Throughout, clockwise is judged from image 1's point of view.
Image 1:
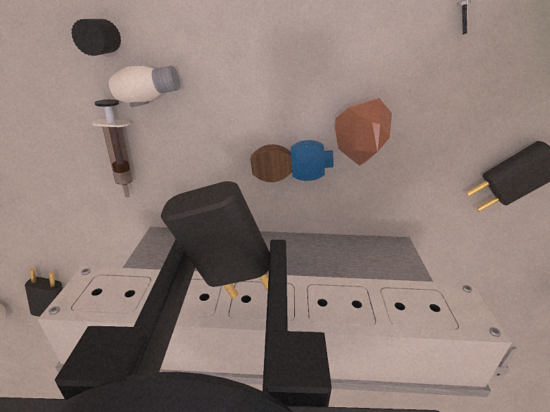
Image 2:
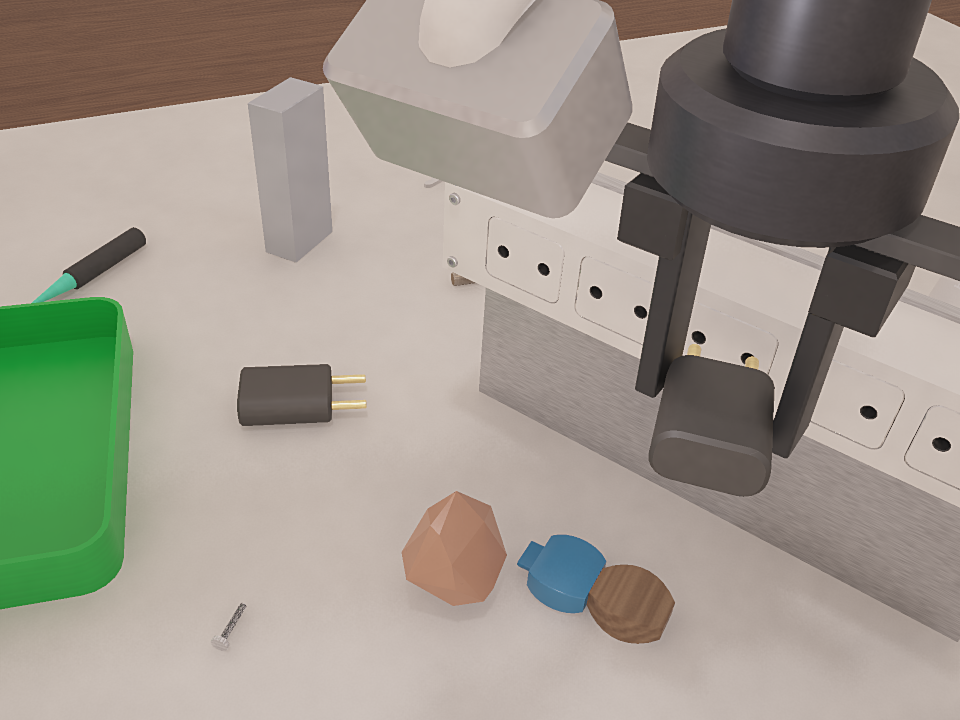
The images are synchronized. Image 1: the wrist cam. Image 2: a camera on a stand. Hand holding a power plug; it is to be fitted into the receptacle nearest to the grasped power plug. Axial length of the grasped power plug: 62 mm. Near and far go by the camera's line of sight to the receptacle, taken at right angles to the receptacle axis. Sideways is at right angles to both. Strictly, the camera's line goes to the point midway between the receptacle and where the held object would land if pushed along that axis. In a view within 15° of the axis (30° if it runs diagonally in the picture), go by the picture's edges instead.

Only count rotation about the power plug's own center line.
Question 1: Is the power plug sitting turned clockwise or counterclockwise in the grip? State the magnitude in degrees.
1 degree counterclockwise
